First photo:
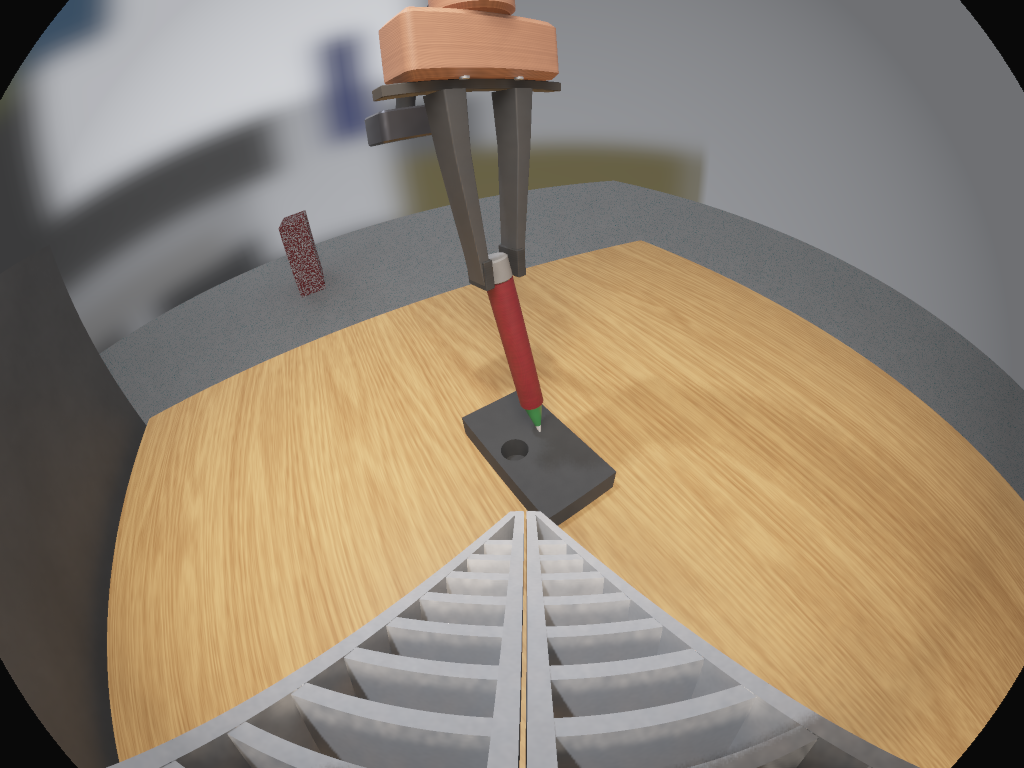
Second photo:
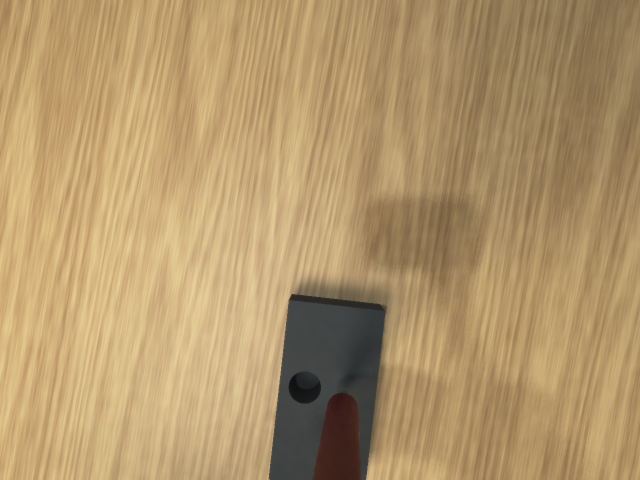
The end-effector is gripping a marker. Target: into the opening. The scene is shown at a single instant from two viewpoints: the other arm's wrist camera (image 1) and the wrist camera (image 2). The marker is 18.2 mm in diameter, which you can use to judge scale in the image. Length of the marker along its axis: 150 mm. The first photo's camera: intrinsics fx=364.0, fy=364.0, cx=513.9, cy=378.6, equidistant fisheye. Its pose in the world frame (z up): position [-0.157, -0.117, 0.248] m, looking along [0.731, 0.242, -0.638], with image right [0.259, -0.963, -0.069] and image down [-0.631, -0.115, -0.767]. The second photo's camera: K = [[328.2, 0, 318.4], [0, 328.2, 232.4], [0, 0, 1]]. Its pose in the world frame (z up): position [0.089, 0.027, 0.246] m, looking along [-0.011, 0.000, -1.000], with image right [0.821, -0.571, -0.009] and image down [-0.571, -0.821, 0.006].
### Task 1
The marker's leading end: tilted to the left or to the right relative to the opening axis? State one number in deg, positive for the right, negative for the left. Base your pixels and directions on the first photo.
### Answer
+9
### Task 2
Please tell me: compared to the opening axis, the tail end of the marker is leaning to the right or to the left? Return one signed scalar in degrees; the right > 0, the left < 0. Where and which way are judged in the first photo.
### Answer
-9
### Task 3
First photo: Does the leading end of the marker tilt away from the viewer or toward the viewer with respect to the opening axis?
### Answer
Toward
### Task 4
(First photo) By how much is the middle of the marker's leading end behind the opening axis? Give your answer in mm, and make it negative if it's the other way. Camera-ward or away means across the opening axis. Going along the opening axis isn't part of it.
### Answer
+16
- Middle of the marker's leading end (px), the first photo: (539, 431)
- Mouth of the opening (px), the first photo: (514, 449)
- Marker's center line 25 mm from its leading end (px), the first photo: (533, 409)
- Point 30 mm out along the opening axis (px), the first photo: (511, 424)
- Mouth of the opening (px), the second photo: (304, 387)
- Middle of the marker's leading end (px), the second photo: (344, 389)
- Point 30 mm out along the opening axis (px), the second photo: (302, 411)
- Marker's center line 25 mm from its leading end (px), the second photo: (343, 403)
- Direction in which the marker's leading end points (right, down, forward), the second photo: [0.10, 0.13, 0.99]
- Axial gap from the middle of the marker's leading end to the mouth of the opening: 2 mm
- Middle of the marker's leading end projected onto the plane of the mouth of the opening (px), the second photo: (343, 388)
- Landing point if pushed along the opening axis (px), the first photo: (539, 432)
